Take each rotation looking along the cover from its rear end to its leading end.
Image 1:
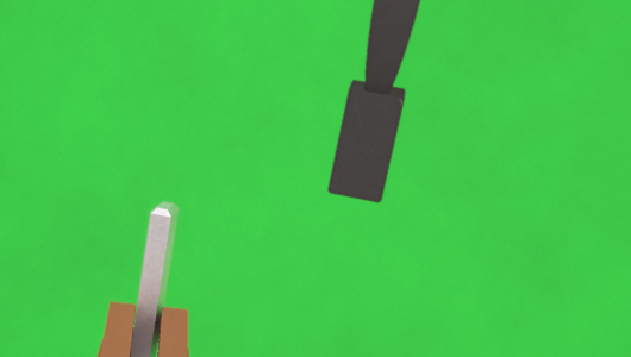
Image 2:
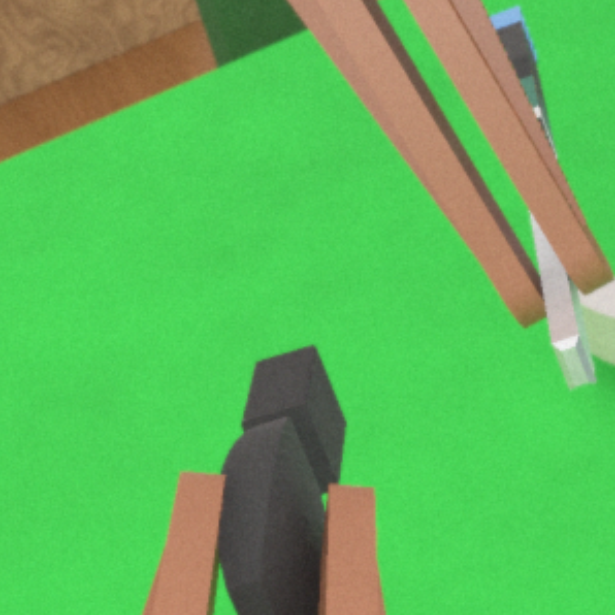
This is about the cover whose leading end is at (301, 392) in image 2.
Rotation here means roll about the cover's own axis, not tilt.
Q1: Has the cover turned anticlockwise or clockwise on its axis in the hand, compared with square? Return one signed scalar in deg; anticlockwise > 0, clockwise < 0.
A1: +25

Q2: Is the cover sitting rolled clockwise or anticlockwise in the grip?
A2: Anticlockwise
